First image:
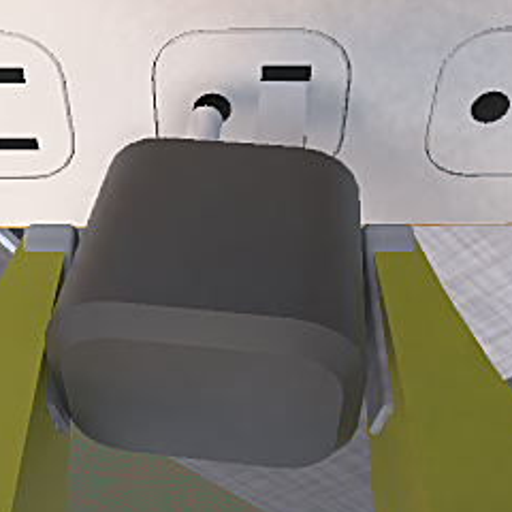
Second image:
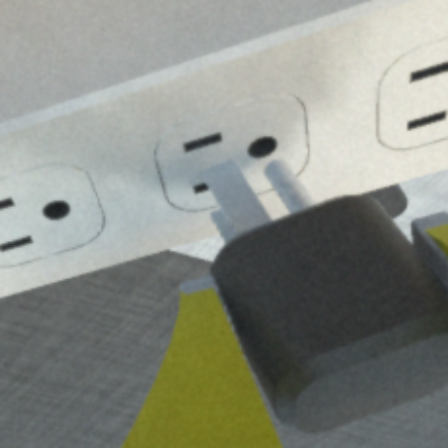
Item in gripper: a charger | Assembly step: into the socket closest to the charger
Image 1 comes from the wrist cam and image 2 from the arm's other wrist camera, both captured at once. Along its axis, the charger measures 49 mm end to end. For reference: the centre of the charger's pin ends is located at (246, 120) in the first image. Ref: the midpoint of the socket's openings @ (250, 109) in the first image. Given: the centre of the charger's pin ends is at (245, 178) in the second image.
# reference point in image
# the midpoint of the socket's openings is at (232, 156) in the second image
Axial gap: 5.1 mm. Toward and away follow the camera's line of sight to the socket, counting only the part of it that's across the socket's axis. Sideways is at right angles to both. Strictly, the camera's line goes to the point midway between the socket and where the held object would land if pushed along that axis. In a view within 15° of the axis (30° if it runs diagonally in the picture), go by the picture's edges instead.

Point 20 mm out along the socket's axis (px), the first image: (255, 193)
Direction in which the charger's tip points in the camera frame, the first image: [0.12, -0.62, 0.78]
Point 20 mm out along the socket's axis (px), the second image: (265, 231)
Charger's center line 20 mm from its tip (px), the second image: (292, 251)
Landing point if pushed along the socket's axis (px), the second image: (237, 160)
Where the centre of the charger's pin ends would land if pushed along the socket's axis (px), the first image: (245, 101)
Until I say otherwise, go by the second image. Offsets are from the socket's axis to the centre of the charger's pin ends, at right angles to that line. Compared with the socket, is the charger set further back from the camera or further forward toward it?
Further back
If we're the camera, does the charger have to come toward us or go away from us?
toward us
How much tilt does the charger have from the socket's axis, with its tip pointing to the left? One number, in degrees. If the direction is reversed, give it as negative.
7
